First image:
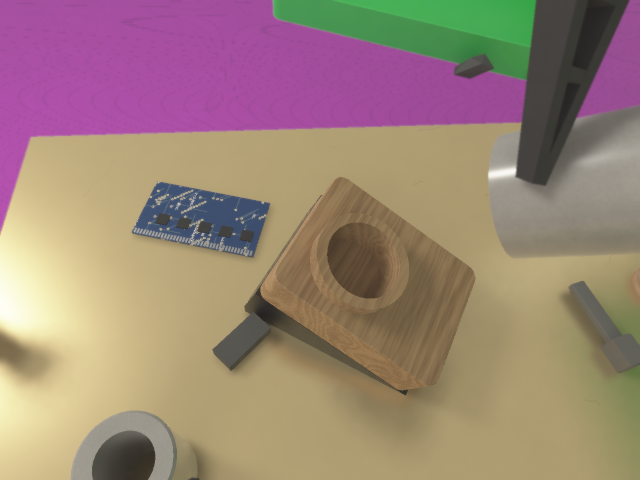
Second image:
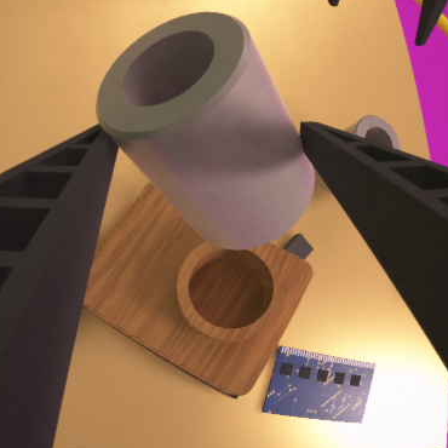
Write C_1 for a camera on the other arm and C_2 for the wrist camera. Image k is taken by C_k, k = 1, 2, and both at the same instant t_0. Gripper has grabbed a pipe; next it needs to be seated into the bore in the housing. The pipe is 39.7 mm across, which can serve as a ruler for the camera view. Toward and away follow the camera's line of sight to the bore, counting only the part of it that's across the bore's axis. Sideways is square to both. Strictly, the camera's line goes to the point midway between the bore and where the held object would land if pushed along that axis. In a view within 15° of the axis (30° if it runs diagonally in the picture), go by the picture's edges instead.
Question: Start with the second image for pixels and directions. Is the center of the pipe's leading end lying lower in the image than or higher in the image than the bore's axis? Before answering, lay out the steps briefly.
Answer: Leading end at (249, 188), bore at (231, 286)
Gap along the axis ≈ 92.2 mm
Pushed straight in, it lands at (217, 265)
Its miss has a component of 22.1 px up in the image
Scale that way ≈ 2.05 px/mm
Offset = 22.1 / 2.05 = 10.8 mm
Final answer: Higher

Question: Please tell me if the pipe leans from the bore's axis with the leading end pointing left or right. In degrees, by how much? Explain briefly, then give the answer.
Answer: Leading end at (249, 188)
50 mm back along its center line: (169, 70)
If it were straight, that would be at (287, 90)
The difference has a component of 110.8 px left
At about 4.64 px/mm, that's 110.8 / 4.64 = 23.9 mm
Its back end leans asin(23.9 / 50) = 29° that way, so its leading end points right
Final answer: Right, 29°

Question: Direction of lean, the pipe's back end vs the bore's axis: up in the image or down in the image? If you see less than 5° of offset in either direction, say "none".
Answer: Up
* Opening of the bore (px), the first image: (364, 259)
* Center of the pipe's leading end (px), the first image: (511, 196)
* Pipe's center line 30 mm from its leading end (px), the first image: (624, 182)
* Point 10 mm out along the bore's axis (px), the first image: (373, 252)
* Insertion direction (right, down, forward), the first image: [-0.35, 0.37, 0.86]
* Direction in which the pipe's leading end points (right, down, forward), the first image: [-0.76, 0.07, 0.65]
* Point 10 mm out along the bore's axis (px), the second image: (234, 282)
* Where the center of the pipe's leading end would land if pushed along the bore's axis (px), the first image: (378, 281)

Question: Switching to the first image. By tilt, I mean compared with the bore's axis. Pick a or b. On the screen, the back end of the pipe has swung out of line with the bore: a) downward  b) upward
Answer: a
